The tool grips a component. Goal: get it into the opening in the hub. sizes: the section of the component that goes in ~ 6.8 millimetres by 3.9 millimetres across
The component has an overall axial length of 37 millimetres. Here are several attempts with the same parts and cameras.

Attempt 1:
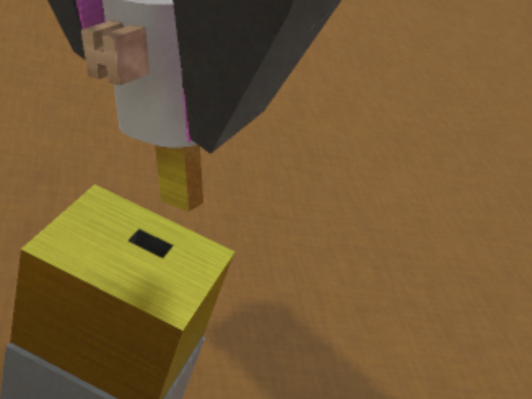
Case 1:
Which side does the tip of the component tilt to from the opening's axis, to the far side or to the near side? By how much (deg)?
Near side, 5 degrees

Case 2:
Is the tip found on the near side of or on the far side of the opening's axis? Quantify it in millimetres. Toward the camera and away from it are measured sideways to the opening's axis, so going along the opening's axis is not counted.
Near side, 1.1 mm

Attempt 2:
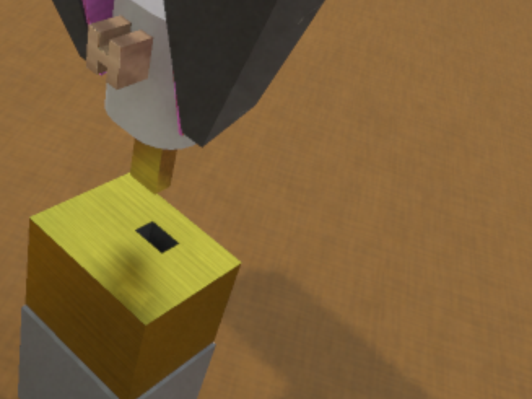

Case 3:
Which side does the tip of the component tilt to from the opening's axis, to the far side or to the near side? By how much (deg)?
Far side, 2 degrees

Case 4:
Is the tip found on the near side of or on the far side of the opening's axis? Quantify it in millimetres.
Far side, 3.1 mm

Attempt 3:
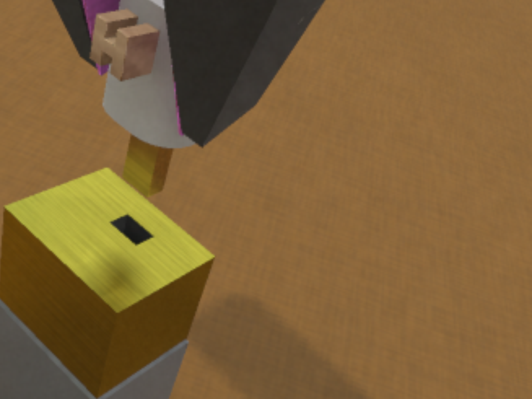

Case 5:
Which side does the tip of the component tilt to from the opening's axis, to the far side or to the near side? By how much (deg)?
0 degrees

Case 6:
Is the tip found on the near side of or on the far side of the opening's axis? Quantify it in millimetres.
0.0 mm

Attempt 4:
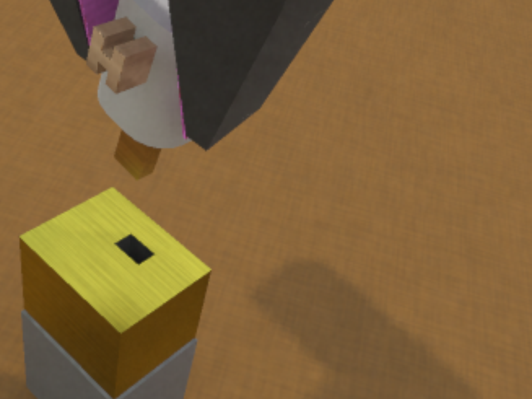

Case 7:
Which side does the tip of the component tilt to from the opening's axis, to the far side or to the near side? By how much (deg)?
Far side, 6 degrees

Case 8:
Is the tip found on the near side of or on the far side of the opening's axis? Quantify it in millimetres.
Near side, 0.5 mm

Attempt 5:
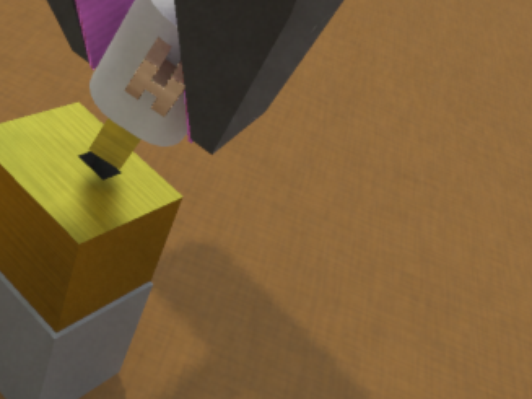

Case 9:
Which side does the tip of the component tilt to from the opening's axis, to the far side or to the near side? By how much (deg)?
Far side, 9 degrees

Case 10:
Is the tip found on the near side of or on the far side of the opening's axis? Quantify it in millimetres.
Near side, 0.8 mm

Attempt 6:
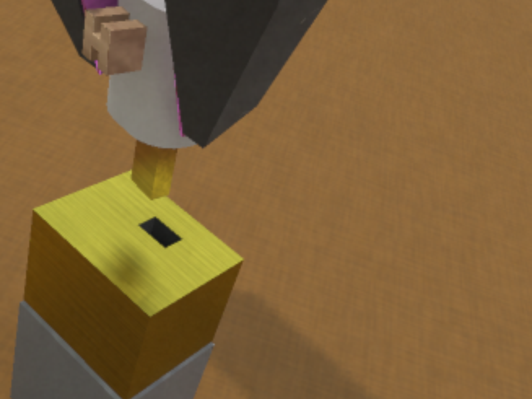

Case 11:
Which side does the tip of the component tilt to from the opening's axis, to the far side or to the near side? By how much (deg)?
Near side, 1 degree

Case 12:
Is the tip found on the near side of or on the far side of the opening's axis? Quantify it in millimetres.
0.0 mm

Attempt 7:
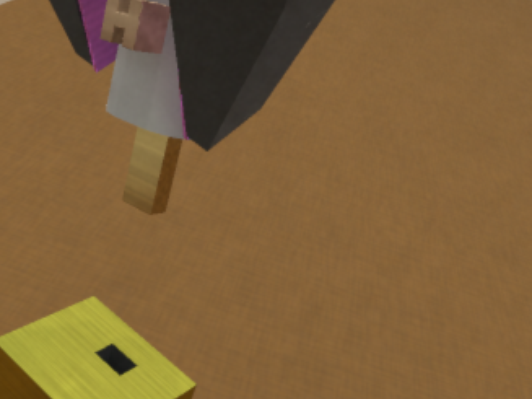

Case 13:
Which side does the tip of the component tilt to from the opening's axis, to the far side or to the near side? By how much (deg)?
Near side, 12 degrees

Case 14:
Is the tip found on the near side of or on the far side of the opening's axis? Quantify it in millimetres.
Far side, 0.1 mm

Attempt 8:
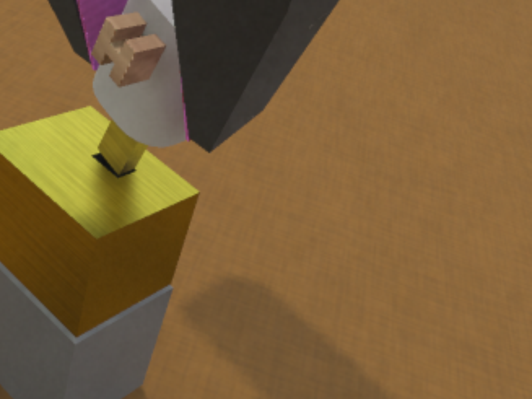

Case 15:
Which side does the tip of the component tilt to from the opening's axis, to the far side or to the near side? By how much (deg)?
Far side, 11 degrees

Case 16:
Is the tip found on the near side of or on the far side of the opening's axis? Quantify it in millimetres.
Near side, 0.1 mm
